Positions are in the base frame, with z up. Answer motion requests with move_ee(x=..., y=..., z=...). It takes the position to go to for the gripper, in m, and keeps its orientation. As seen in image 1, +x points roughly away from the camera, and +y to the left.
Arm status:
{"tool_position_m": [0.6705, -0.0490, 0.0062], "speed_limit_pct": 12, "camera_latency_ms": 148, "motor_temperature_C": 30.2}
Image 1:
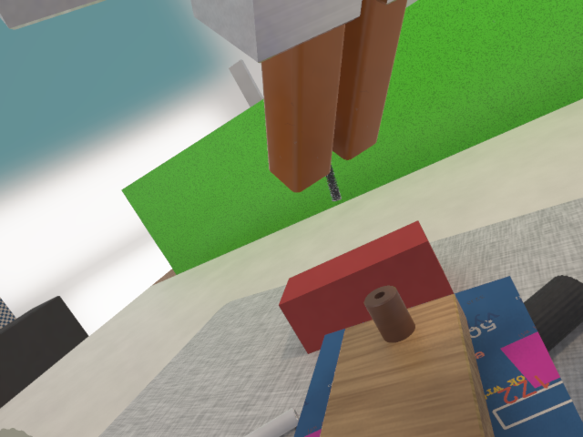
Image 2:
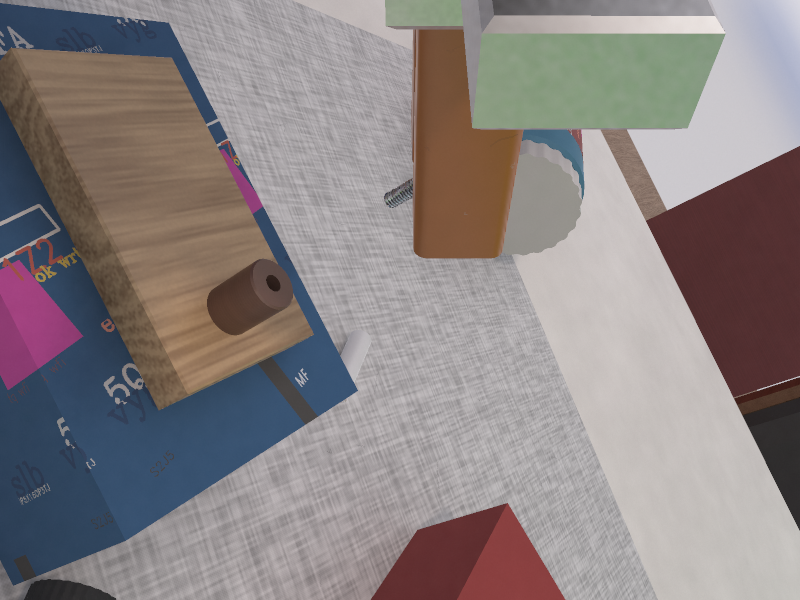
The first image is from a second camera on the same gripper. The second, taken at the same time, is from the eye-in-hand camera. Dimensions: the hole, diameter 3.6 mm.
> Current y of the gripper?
-0.0490 m

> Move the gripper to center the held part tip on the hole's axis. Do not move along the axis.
move_ee(x=0.6723, y=-0.0466, z=0.0062)

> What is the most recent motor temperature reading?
30.2 C
